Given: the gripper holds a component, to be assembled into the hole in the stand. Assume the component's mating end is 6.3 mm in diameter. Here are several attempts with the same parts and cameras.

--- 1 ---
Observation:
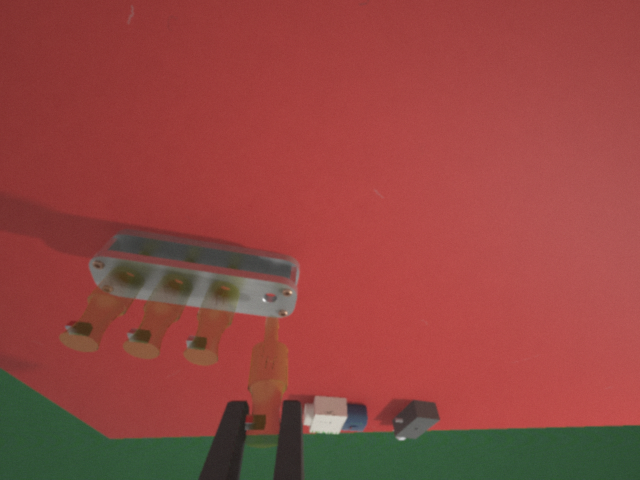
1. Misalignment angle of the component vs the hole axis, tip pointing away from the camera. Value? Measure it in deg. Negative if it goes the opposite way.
1

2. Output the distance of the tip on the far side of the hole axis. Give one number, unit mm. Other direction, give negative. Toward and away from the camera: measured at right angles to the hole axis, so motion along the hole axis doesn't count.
4

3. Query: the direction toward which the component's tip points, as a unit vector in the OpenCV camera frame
[-0.08, -0.61, 0.79]

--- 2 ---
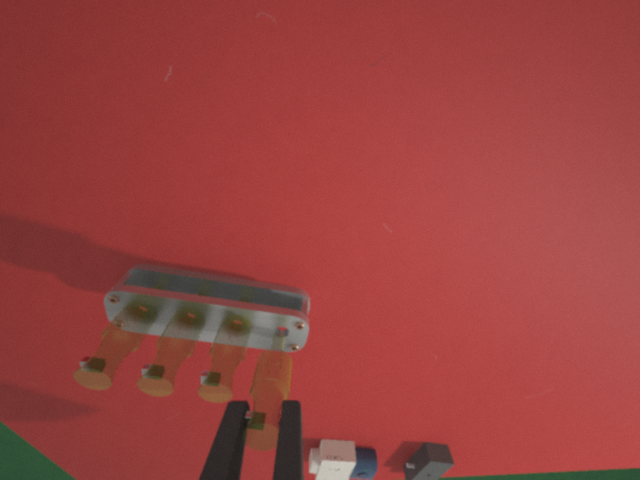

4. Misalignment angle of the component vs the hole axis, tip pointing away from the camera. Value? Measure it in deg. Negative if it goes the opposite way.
11

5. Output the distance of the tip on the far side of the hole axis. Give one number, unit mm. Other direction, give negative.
3

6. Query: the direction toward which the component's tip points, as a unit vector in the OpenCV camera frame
[-0.02, -0.34, 0.94]

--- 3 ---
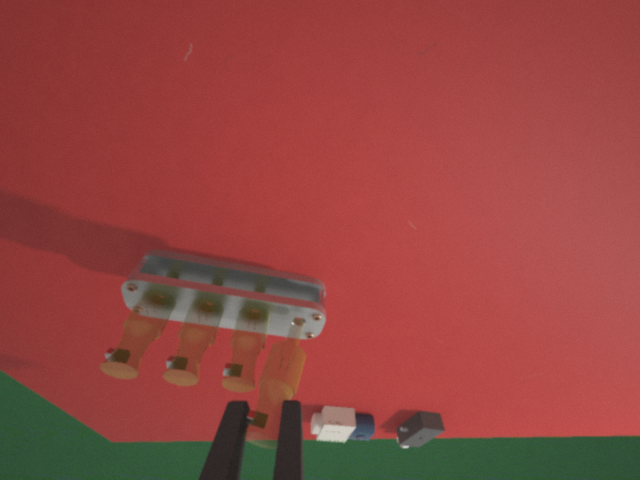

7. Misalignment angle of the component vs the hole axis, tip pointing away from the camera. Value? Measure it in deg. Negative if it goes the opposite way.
1

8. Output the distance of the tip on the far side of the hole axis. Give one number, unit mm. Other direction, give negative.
-6

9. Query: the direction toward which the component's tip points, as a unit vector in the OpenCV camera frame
[0.20, -0.58, 0.79]

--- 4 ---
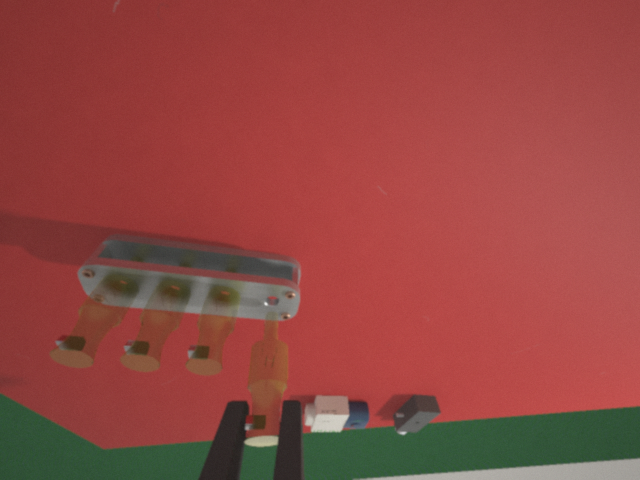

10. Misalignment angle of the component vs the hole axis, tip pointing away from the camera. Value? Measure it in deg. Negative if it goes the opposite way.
-4

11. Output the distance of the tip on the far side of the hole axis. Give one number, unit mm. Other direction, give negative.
3

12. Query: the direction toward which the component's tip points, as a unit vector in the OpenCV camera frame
[-0.07, -0.68, 0.73]
